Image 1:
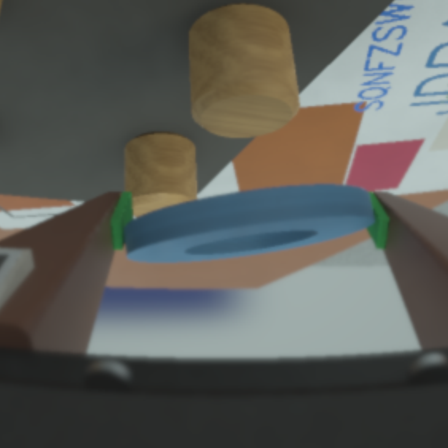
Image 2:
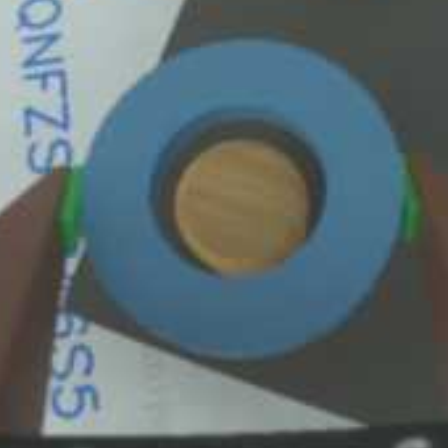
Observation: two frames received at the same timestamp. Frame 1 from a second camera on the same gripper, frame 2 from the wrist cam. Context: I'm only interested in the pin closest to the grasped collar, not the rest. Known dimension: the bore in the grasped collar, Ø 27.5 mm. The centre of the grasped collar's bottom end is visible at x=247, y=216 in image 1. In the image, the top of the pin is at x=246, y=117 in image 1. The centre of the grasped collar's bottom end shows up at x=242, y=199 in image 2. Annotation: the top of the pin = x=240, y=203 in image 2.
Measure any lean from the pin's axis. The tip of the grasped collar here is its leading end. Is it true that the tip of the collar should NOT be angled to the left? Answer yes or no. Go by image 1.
yes

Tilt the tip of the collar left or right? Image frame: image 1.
Right

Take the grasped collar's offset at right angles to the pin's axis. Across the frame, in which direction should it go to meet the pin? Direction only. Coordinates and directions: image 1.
right

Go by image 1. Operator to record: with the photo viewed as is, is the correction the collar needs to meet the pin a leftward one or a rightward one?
Rightward

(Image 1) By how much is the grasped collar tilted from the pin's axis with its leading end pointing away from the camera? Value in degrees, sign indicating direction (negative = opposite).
-8

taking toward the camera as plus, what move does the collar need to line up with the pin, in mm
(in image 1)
-3.6 mm

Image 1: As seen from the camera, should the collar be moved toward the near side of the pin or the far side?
far

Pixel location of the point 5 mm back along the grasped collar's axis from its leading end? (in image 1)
x=250, y=239

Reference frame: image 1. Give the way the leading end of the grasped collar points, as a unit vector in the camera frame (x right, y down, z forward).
[-0.13, -0.95, 0.27]

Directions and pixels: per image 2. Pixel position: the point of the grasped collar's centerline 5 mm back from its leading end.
x=237, y=189

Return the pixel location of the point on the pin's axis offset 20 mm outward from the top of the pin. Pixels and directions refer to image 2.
x=231, y=183

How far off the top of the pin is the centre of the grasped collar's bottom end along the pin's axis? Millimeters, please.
24.4 mm

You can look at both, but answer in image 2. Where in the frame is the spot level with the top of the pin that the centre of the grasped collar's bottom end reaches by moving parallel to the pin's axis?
x=251, y=221

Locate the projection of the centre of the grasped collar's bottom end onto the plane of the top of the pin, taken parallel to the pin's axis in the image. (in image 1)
x=238, y=111

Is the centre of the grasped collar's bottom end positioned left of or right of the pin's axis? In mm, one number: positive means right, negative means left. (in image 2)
+2.0
